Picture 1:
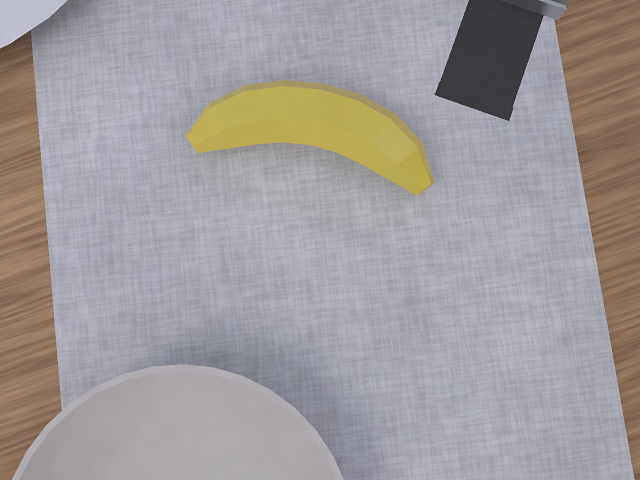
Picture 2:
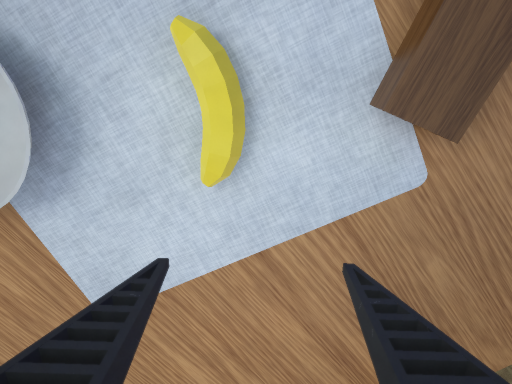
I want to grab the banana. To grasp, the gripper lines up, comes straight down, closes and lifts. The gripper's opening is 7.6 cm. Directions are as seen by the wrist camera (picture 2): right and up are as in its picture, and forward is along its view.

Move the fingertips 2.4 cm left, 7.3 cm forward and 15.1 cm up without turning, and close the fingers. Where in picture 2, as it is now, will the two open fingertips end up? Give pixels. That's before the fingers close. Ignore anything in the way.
(160, 8) and (276, 11)

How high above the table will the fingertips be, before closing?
1.8 cm

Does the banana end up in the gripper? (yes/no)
no

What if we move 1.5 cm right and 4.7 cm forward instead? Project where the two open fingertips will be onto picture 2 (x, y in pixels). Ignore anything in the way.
(215, 245) and (347, 248)

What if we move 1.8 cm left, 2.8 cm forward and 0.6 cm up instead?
(149, 239) and (294, 243)

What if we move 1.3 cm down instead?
(169, 291) and (342, 296)

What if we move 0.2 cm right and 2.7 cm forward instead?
(186, 251) and (332, 255)
